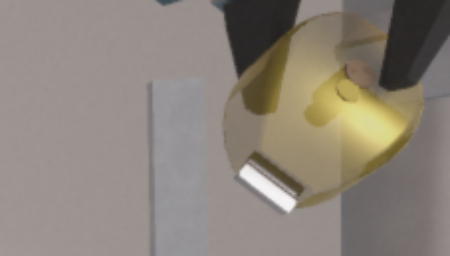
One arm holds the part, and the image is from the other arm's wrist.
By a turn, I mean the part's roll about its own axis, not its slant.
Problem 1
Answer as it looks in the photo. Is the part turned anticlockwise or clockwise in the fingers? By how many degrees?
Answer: 29 degrees anticlockwise
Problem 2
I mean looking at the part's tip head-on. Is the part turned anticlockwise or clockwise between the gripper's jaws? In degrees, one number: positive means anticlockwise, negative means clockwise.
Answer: 29
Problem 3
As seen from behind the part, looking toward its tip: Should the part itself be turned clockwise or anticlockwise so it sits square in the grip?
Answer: Anticlockwise
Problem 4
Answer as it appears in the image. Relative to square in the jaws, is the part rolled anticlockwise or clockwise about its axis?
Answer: Anticlockwise
